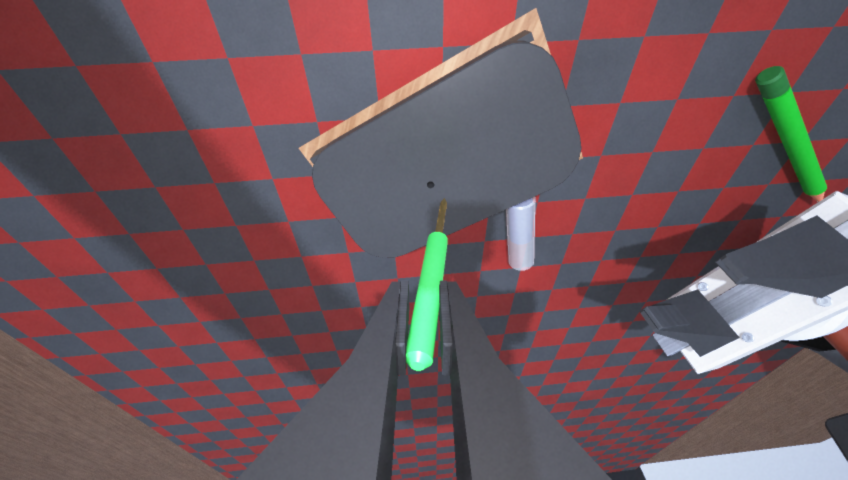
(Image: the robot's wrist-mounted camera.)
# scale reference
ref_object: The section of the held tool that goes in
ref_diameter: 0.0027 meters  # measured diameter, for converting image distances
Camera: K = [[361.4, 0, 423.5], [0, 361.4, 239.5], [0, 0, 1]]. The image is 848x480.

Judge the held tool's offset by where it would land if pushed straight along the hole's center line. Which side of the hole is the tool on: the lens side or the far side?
the far side
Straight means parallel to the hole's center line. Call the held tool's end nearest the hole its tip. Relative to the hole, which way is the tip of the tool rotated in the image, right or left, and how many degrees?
Right, 8 degrees
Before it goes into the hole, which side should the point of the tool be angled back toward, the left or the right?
It should be angled back toward the left.
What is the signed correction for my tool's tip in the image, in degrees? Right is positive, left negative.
-8°
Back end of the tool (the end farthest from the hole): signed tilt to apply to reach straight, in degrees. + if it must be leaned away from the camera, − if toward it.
-3°
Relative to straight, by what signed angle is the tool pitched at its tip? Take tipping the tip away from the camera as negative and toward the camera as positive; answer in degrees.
+3°
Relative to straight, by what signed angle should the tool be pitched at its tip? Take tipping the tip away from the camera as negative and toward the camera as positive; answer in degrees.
-3°
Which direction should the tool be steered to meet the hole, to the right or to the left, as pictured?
It should be steered to the left.
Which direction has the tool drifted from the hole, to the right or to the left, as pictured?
It has drifted to the right.
